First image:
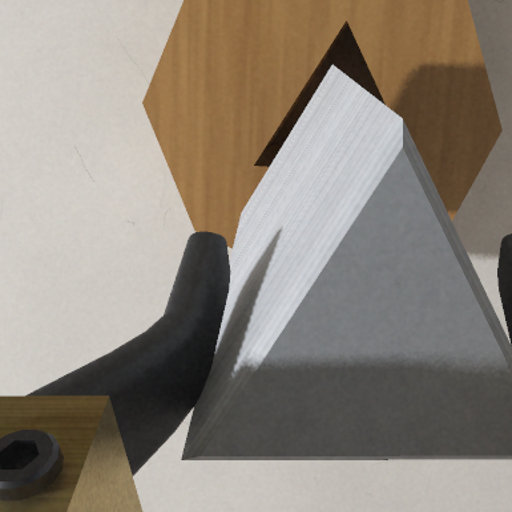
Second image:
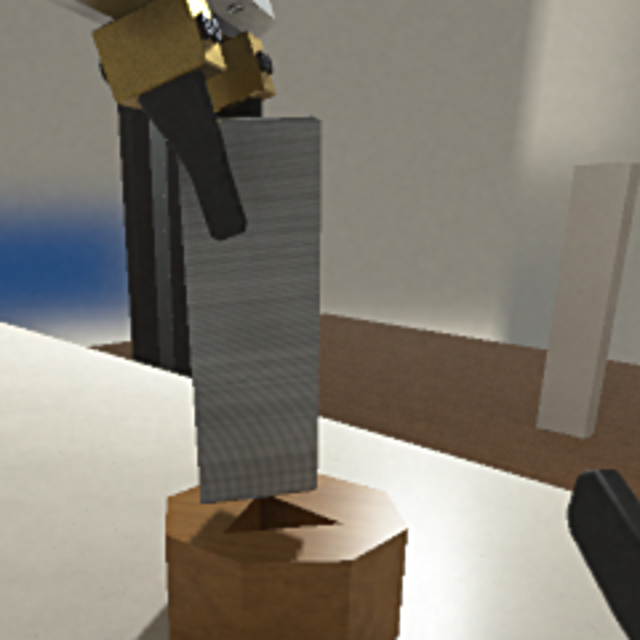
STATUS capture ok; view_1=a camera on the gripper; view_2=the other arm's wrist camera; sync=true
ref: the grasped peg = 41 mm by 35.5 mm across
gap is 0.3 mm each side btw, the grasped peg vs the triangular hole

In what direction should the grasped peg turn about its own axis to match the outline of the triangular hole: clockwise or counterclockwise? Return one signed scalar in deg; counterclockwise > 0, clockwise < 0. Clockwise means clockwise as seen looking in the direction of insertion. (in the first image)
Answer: -1

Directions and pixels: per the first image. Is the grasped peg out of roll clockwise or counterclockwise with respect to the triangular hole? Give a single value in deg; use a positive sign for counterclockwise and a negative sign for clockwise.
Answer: 1

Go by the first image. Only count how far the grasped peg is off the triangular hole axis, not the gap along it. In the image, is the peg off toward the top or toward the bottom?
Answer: Bottom

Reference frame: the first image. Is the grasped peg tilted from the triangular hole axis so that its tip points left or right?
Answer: left

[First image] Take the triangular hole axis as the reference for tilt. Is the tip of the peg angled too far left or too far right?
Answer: Too far left

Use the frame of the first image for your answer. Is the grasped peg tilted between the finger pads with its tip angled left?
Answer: yes

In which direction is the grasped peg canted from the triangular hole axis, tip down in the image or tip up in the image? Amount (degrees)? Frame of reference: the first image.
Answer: up, 1 deg

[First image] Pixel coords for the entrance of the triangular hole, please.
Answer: (339,123)

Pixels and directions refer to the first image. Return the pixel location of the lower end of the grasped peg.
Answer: (328,166)

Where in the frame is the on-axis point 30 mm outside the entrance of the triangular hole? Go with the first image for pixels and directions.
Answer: (337,138)

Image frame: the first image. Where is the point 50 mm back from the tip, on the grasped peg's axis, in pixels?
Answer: (342,213)

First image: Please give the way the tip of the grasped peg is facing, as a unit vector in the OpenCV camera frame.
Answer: [-0.10, -0.33, 0.94]

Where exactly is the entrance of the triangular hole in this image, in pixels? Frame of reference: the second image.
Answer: (275,515)

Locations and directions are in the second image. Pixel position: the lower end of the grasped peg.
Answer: (252,485)

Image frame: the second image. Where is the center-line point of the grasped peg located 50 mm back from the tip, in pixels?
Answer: (247,344)

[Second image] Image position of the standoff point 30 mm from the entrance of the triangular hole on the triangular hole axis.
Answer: (276,432)

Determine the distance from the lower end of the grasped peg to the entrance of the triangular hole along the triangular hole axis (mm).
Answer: 9.4 mm

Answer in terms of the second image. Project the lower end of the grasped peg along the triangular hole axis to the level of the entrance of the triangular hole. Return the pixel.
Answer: (252,510)

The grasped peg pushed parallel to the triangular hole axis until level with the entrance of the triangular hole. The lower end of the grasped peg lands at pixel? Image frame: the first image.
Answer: (329,160)
